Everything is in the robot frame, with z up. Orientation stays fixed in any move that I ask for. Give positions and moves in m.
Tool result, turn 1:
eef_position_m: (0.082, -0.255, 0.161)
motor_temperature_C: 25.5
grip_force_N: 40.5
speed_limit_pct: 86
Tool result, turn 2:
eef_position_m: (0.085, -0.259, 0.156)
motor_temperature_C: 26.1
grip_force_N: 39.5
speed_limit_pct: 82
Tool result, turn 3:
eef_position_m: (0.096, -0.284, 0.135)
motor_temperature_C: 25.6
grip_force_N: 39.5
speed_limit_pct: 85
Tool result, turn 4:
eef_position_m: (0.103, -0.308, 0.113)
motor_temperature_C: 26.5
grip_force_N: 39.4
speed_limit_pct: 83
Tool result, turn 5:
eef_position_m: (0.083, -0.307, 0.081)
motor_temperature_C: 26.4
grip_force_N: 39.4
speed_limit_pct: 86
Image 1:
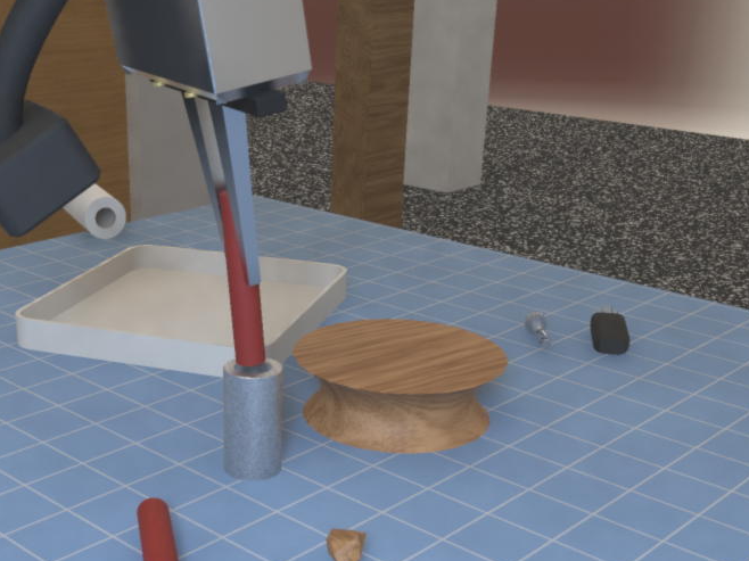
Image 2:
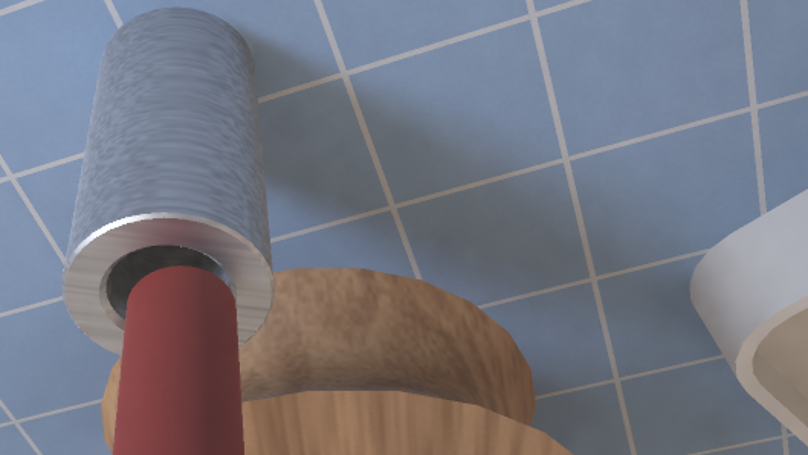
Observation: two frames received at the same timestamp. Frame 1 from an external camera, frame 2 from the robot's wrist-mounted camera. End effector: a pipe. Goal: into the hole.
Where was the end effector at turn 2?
(0.085, -0.259, 0.156)
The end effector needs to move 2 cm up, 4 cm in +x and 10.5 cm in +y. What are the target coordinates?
(0.123, -0.202, 0.101)
